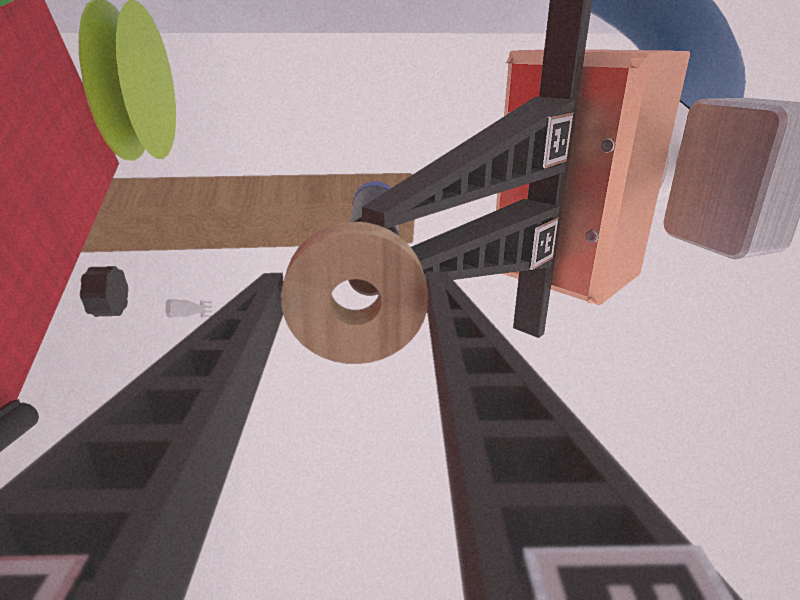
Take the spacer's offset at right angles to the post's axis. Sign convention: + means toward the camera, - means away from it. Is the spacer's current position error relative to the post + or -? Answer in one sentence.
The error is -.
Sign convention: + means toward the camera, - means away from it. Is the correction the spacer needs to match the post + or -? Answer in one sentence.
The correction is +.
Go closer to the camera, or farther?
Closer.
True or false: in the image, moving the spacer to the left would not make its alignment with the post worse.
False
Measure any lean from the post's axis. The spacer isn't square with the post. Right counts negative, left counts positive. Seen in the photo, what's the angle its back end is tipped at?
-4°
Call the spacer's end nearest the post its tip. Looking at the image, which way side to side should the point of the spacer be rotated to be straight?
Right
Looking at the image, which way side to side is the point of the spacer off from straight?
Left
